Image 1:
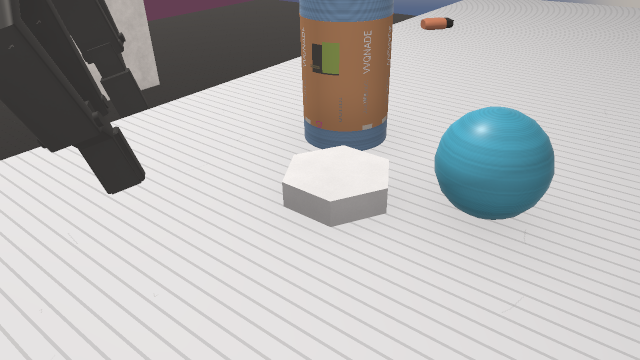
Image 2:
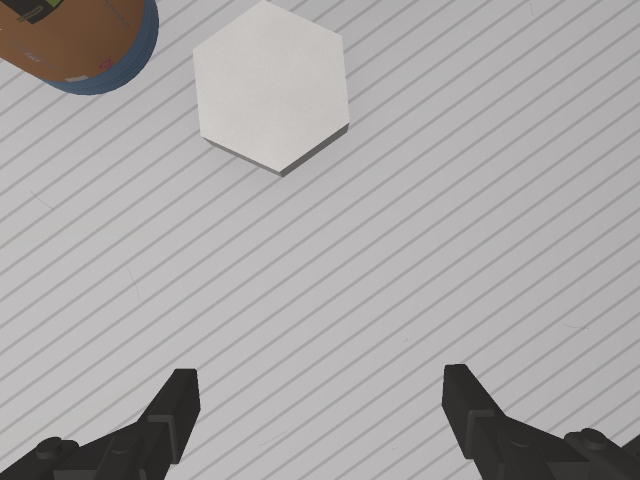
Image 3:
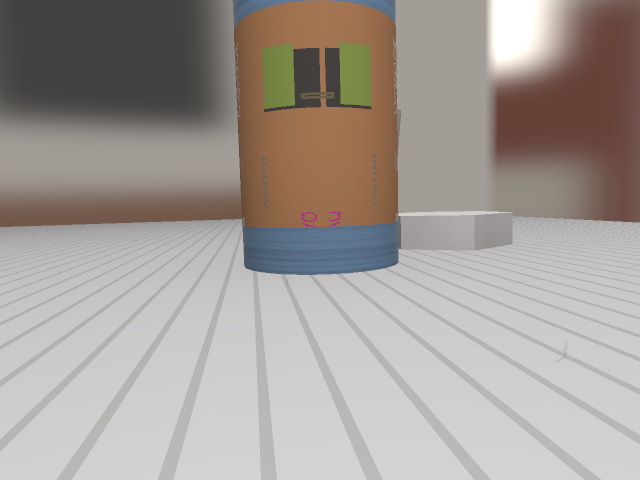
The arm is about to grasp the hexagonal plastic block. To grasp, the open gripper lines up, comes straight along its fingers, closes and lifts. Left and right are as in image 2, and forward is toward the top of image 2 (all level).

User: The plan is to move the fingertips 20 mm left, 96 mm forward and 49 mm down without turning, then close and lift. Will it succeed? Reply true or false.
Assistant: true
